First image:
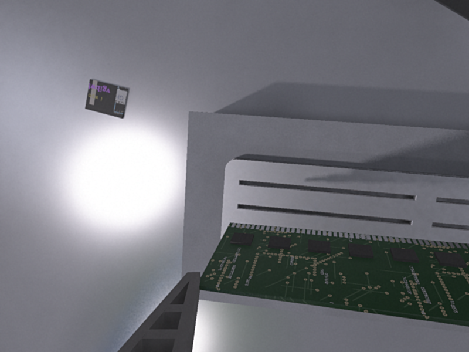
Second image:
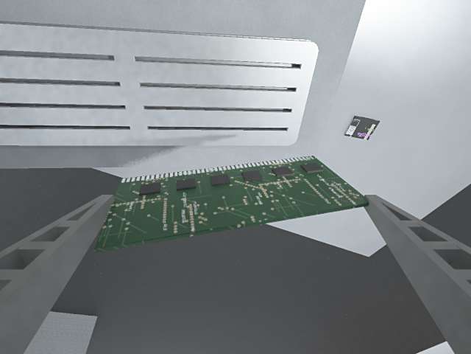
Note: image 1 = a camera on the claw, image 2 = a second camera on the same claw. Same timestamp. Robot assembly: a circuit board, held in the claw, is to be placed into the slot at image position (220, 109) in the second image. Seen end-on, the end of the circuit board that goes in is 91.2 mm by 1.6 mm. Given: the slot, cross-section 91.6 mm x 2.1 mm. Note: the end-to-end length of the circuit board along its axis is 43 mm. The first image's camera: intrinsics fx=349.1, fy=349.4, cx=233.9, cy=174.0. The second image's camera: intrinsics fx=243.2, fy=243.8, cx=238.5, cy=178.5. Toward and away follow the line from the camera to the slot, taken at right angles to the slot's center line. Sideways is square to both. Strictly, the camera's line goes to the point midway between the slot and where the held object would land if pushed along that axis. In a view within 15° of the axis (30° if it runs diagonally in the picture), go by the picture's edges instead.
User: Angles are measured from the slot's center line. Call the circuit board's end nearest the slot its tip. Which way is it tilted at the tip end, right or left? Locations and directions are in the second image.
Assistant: left

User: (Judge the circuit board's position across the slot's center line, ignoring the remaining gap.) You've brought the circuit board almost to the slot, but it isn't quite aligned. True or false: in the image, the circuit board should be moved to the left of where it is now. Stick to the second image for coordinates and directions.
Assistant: False

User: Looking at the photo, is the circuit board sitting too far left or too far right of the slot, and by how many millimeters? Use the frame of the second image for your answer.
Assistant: Too far left, 1.6 mm

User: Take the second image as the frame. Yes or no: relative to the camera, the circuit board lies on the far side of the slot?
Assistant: Yes

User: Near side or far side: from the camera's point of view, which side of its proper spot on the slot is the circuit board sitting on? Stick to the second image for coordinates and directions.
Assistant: Far side

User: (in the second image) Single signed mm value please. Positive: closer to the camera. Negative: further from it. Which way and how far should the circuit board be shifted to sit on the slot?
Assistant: 6.8

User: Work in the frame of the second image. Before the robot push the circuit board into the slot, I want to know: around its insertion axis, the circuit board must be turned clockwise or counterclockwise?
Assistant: Clockwise

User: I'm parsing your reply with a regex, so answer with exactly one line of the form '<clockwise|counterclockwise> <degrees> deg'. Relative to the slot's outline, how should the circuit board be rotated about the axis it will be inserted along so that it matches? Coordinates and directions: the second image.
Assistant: clockwise 3.4 deg

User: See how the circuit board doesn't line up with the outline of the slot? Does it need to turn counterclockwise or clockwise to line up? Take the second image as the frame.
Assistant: clockwise

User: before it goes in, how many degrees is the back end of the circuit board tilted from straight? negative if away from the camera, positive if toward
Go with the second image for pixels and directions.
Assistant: +9.2°
